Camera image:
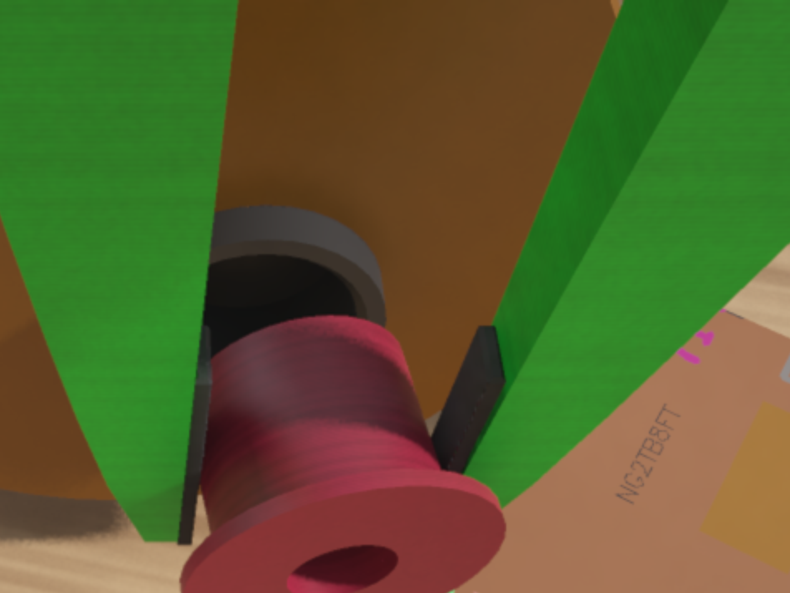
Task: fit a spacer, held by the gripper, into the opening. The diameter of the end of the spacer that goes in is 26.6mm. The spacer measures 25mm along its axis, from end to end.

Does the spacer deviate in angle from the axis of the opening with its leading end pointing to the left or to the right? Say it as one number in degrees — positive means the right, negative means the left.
-8

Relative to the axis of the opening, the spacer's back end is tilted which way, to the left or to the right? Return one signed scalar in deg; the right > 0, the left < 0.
+8

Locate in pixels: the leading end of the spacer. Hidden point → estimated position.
[292, 389]

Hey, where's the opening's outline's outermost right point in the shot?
[357, 323]

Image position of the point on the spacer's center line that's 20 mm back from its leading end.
[332, 534]

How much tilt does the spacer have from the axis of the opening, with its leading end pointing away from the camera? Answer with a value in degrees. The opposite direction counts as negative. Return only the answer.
-3

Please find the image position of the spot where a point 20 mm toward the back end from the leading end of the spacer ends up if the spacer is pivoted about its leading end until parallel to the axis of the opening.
[306, 533]

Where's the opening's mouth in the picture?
[253, 335]

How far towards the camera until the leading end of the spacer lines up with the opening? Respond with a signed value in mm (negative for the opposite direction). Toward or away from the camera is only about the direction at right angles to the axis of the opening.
-15.8

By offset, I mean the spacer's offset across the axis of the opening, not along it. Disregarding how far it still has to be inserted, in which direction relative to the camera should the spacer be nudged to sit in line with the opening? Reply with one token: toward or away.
away

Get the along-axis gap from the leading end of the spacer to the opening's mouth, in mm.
22.0 mm

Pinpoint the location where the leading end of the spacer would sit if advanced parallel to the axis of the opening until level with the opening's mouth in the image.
[280, 250]
